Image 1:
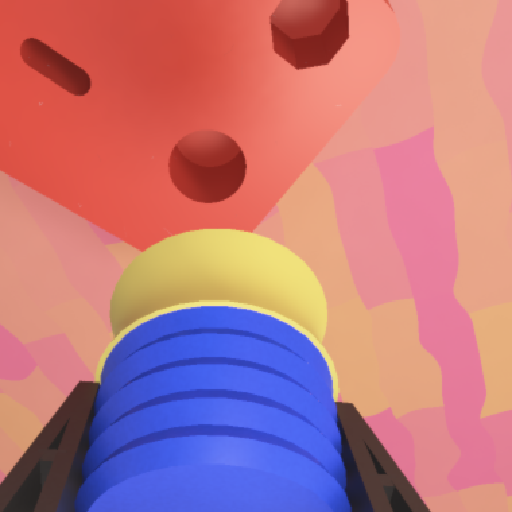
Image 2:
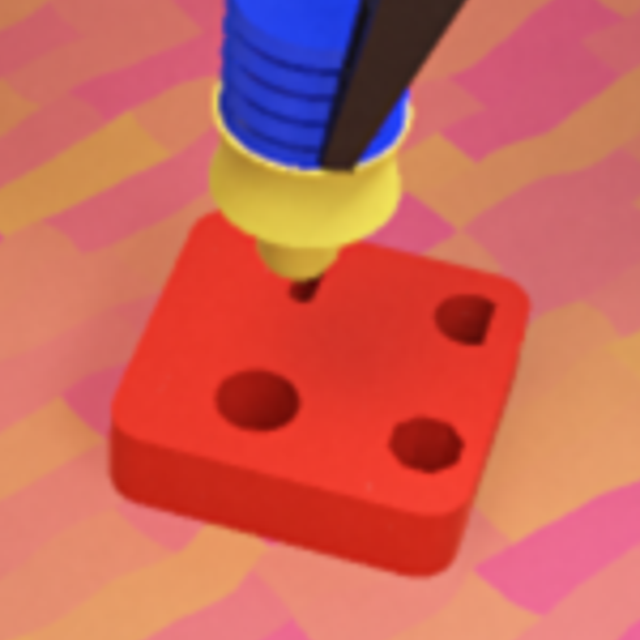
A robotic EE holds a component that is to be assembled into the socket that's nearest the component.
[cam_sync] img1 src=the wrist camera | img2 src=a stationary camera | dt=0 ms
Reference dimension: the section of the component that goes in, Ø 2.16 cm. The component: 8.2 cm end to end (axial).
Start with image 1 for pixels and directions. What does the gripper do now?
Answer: Move the component 4.7 mm left and 5.3 mm away from the camera. Then slide it straight in.
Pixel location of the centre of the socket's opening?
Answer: (207, 168)
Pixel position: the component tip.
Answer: (220, 259)
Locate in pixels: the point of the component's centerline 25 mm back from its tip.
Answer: (218, 324)
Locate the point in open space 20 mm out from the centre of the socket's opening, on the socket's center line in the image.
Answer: (205, 200)
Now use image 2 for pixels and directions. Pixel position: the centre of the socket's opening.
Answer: (257, 400)
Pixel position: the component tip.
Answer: (296, 255)
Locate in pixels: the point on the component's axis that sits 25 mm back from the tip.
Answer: (304, 180)
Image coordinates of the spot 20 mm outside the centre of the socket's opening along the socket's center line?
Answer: (262, 349)
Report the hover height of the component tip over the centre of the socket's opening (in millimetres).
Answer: 57.6
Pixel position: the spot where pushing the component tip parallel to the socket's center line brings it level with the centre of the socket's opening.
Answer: (280, 409)
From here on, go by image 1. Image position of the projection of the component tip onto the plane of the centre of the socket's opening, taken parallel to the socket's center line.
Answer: (223, 152)
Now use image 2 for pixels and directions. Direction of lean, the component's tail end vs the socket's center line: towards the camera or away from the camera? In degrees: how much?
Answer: 0 degrees
